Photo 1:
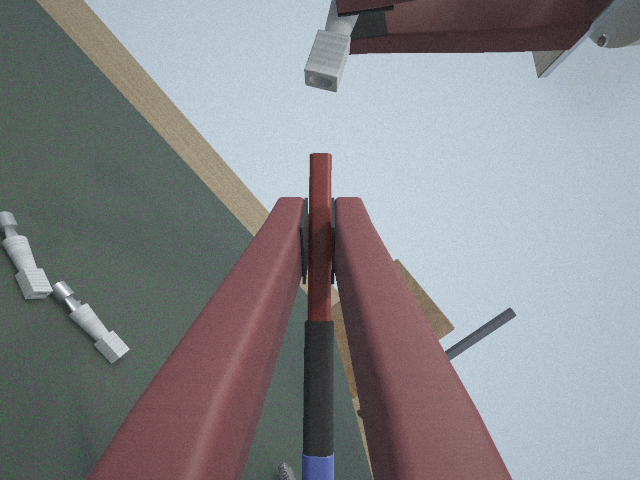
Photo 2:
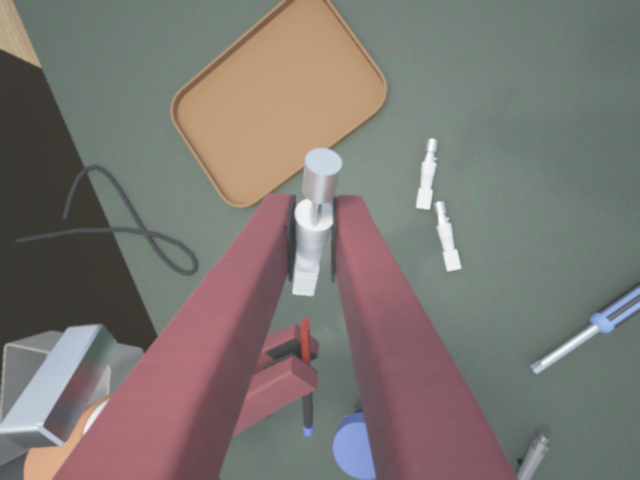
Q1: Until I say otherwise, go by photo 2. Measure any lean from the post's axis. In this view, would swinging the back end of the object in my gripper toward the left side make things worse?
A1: No

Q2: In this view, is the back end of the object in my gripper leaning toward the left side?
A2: No

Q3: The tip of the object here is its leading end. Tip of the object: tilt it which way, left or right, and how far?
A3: 5.3° to the right

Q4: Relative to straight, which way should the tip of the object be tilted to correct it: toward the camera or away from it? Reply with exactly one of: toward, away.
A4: toward

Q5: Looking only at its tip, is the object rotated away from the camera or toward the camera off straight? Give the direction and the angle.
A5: Away from the camera, 15.9°
